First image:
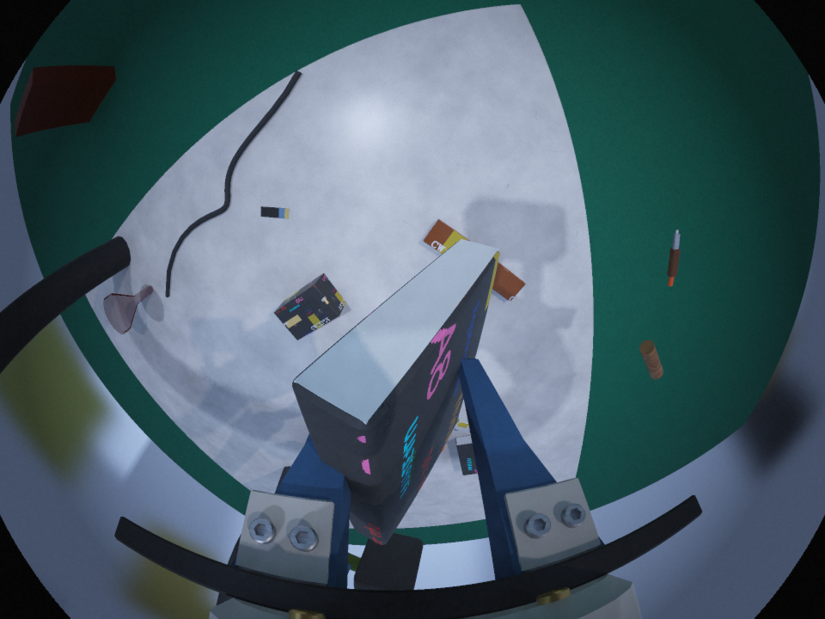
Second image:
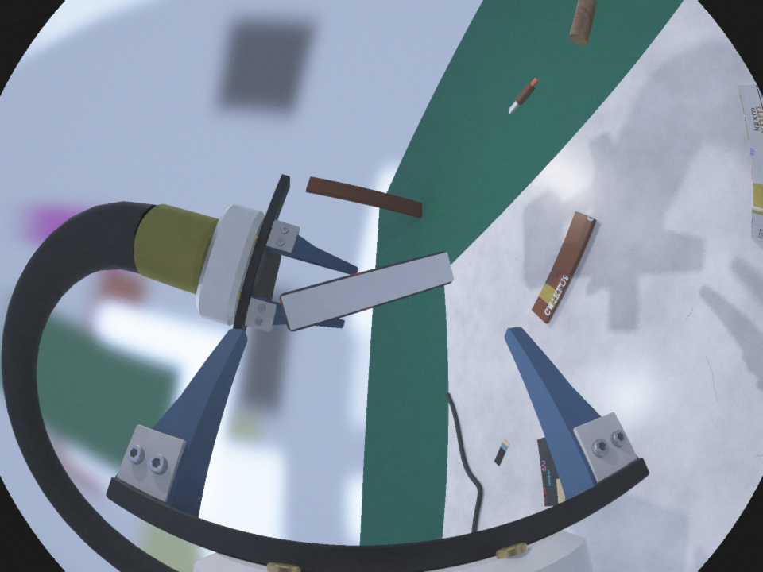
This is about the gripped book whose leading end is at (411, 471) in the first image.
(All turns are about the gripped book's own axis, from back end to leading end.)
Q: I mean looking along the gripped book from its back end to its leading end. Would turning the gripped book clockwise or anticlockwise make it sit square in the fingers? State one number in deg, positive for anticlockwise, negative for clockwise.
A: +31

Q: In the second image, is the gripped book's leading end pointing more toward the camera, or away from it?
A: Toward

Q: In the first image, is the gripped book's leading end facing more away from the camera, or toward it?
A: Away

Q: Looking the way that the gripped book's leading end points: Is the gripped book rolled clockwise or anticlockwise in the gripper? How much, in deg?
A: 31° clockwise
